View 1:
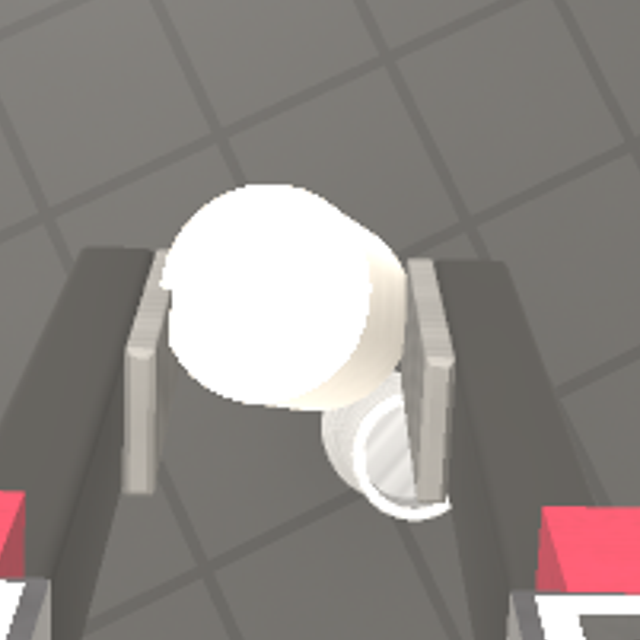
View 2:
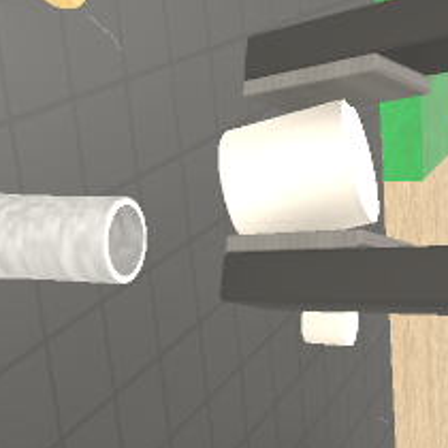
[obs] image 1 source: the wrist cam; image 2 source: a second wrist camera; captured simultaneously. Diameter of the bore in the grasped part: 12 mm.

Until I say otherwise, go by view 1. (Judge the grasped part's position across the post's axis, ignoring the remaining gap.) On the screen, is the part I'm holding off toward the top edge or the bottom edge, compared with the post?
top
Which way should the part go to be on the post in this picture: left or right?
right
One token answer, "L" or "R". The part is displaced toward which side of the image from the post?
L
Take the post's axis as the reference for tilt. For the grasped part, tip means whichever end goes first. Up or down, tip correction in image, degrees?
Up 4°
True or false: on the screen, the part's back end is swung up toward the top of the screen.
True
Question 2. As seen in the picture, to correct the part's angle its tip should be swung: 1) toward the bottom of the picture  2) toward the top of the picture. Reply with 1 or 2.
2
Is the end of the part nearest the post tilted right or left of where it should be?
right
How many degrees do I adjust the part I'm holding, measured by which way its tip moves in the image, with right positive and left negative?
-15°
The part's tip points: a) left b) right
b
